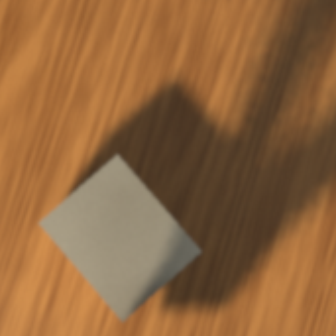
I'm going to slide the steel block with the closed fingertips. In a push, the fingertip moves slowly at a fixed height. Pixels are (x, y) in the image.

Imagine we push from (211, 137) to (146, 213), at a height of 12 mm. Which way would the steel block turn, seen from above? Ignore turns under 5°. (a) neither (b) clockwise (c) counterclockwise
a
